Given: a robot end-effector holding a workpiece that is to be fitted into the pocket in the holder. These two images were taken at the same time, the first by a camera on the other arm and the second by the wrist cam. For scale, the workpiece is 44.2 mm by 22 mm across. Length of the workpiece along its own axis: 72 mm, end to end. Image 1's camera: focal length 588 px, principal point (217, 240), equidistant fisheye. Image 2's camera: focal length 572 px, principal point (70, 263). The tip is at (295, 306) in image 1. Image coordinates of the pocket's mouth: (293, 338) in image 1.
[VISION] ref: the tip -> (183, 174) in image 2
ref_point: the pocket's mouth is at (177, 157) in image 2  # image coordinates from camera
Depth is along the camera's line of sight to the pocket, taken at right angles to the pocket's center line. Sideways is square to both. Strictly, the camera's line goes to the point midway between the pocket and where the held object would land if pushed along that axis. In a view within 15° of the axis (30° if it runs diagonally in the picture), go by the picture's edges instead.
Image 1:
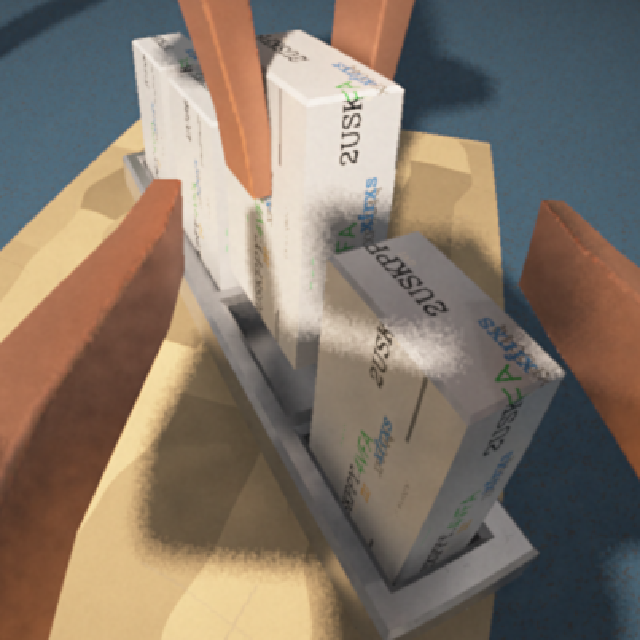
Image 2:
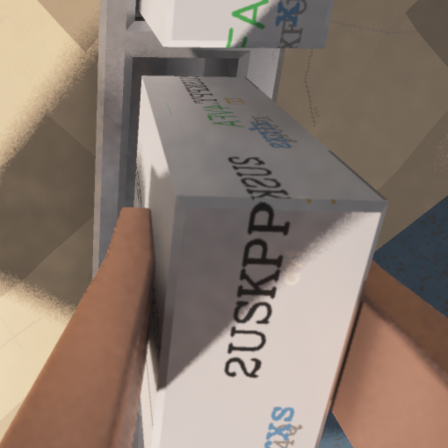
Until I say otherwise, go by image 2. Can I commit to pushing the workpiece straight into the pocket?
Yes. It's lined up and straight, so guide it straight in.
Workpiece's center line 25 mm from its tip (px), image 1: (298, 234)
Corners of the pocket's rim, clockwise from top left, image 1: (226, 302), (296, 281), (369, 379), (290, 409)
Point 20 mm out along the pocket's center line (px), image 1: (296, 287)
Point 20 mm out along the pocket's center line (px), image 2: (187, 184)
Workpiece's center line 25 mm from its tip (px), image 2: (197, 217)
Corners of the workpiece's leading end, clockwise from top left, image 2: (145, 79), (240, 81), (215, 256), (134, 253)
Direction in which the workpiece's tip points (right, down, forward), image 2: [0.06, -0.47, 0.88]
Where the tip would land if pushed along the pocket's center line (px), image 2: (177, 157)
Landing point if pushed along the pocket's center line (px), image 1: (294, 339)
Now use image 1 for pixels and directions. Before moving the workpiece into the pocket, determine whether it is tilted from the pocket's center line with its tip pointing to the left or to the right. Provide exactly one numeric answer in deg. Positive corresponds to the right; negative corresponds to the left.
0
